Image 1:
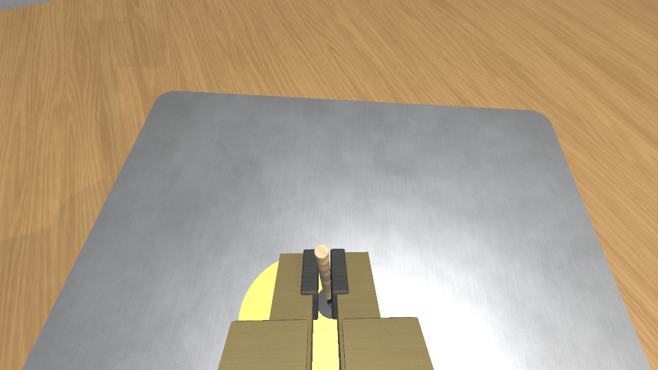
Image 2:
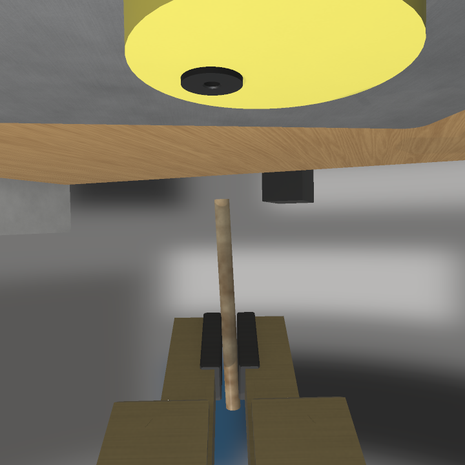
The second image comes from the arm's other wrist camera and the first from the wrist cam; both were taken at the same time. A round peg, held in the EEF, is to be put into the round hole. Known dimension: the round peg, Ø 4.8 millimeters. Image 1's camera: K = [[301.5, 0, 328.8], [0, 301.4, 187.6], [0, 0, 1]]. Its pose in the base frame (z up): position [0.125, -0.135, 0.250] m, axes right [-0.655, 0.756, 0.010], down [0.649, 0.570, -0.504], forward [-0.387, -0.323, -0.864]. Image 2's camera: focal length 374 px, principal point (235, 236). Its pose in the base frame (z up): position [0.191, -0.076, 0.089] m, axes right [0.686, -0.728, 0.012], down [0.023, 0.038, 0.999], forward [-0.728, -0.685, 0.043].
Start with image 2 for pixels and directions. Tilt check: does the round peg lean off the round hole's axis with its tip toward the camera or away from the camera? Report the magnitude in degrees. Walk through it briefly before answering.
Tip at (221, 199)
50 mm back along its center line: (230, 351)
If it were straight, that would be at (223, 353)
The difference has a component of 1.0 px away from the camera
At about 1.07 px/mm, that's 1.0 / 1.07 = 0.9 mm
Its back end leans asin(0.9 / 50) = 1° that way, so its tip points toward the camera
Answer: Toward, 1°

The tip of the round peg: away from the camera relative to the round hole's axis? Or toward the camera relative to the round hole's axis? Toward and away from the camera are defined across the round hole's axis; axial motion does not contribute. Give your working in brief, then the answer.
Tip at (221, 199), round hole at (212, 85)
Gap along the axis ≈ 37.0 mm
Pushed straight in, it lands at (220, 81)
Its miss has a component of 3.3 px toward the camera
Scale that way ≈ 1.15 px/mm
Offset = 3.3 / 1.15 = 2.9 mm
Answer: Toward

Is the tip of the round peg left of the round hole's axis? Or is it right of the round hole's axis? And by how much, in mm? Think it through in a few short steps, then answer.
Tip at (221, 199), round hole at (212, 85)
Gap along the axis ≈ 37.0 mm
Pushed straight in, it lands at (220, 81)
Its miss has a component of 8.1 px right
Scale that way ≈ 3.13 px/mm
Offset = 8.1 / 3.13 = 2.6 mm
Answer: Right, 2.6 mm
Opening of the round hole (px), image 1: (331, 301)
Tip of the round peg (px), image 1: (328, 294)
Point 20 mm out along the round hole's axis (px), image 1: (332, 295)
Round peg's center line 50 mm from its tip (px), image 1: (323, 267)
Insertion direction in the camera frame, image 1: [-0.01, 0.50, 0.86]
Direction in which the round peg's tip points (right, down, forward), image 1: [0.03, 0.52, 0.85]
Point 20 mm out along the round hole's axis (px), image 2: (213, 147)
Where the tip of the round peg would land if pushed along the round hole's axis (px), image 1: (327, 306)

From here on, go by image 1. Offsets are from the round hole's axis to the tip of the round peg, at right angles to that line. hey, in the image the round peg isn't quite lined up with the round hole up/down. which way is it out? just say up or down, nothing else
down

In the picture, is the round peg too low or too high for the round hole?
It's too low in the picture.
